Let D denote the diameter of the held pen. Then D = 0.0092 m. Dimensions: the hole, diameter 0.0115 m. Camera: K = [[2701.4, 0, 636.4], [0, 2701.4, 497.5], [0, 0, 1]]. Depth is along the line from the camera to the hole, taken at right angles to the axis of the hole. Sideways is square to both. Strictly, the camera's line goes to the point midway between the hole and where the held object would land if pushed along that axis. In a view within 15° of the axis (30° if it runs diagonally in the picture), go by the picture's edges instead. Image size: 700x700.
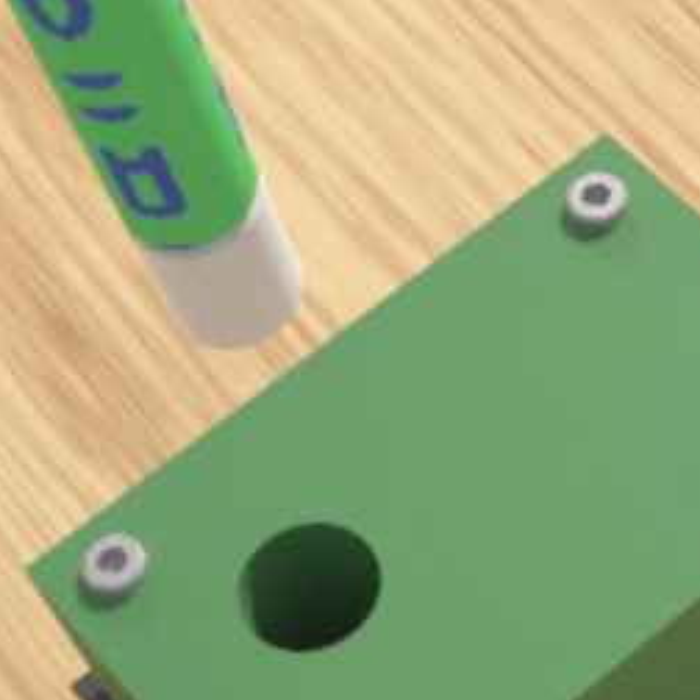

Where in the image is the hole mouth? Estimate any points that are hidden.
(309, 586)
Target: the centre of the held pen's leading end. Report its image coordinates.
(240, 299)
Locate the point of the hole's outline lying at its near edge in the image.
(335, 644)
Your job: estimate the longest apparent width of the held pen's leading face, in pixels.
107
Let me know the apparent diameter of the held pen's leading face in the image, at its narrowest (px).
86
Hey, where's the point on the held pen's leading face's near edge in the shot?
(258, 338)
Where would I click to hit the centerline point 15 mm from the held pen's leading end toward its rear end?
(178, 170)
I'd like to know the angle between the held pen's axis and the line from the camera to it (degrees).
36
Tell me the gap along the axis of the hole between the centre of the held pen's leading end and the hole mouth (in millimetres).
34.7
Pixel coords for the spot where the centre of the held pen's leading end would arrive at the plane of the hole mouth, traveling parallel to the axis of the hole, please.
(347, 546)
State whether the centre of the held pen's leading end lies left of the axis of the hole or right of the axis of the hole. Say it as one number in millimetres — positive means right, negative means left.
4.0
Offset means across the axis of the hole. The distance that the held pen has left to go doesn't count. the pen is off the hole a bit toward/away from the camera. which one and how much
away, 2.0 mm
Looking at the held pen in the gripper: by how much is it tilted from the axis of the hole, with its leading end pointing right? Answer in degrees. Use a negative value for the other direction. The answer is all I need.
1
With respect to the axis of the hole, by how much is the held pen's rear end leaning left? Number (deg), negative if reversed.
1
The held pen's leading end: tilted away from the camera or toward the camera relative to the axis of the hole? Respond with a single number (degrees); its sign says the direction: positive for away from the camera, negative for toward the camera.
1
